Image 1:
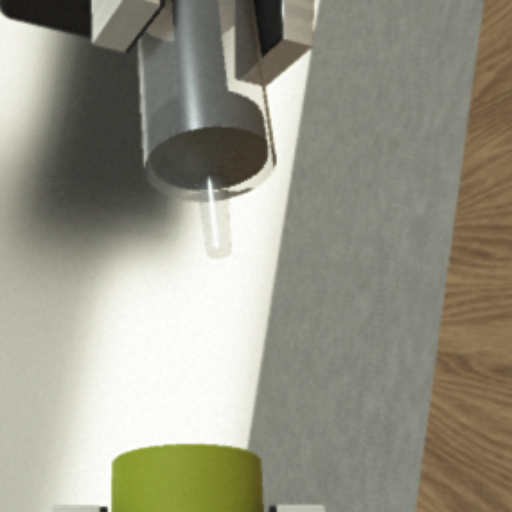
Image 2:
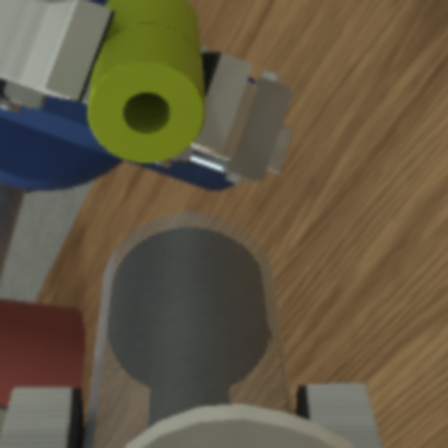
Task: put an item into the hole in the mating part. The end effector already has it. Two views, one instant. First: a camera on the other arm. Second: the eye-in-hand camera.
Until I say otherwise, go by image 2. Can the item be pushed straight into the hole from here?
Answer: Not yet. Tilt the item's rear end 5° away from the camera, pivoting on its leading end. Move the item 5.5 mm left. Then guide it straight in.
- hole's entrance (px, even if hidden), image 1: [186, 460]
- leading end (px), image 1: [219, 253]
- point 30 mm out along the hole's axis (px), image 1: [183, 236]
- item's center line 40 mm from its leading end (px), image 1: [197, 39]
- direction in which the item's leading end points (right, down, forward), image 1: [0.07, 0.84, -0.54]
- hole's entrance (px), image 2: [146, 113]
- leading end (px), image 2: [188, 221]
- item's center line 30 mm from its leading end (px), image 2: [189, 376]
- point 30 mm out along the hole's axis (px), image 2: [144, 231]
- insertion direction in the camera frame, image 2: [-0.03, -0.38, 0.92]
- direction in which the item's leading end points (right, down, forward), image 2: [-0.01, -0.31, 0.95]
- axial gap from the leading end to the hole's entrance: 28.5 mm
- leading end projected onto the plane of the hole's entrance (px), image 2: [183, 111]
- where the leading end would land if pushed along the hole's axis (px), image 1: [226, 463]
